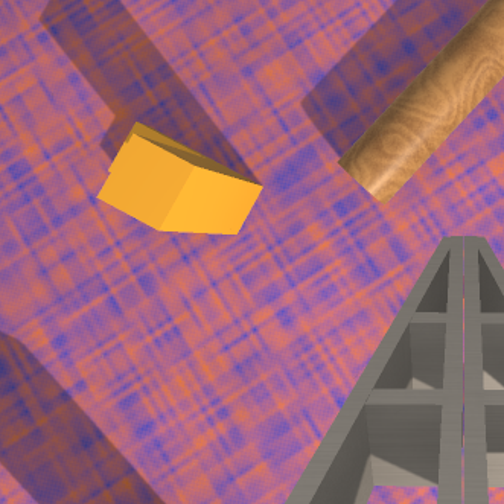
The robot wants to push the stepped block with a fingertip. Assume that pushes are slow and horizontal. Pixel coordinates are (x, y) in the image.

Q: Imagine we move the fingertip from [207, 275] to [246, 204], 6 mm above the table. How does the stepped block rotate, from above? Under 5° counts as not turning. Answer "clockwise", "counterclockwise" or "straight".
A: counterclockwise
